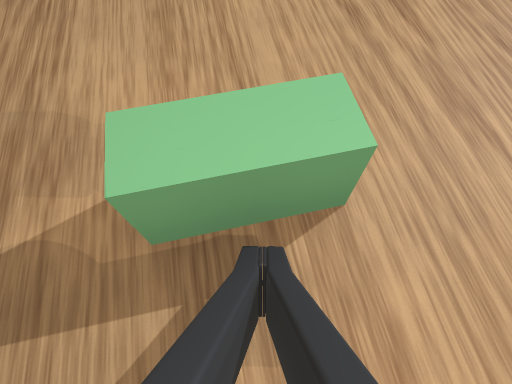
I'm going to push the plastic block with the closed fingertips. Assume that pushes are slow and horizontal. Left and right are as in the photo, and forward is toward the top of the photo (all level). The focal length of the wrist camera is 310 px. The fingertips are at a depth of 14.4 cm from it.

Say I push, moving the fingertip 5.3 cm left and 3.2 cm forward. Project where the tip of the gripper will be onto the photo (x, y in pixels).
[160, 207]

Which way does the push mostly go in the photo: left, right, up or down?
left

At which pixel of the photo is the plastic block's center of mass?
[240, 164]

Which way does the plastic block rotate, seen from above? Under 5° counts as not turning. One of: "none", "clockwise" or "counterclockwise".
clockwise
